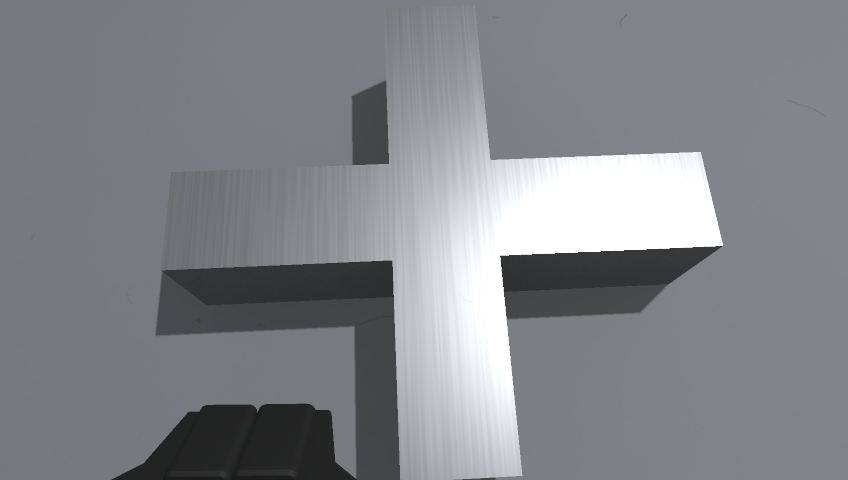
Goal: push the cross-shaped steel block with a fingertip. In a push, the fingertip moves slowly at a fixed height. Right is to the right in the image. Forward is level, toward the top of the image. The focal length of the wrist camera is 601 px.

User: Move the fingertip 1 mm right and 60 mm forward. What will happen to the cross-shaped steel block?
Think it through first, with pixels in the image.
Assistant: The push goes from (261, 435) to (293, 112).
In the image, it goes mostly up.
The center of mass is at (440, 232). Projected to the push's height, it's at (440, 227).
The push's line passes left of the center of mass.
Pushing up, left of the center of mass, turns it clockwise.
Answer: It slides, and turns clockwise by about 35° (seen from above).
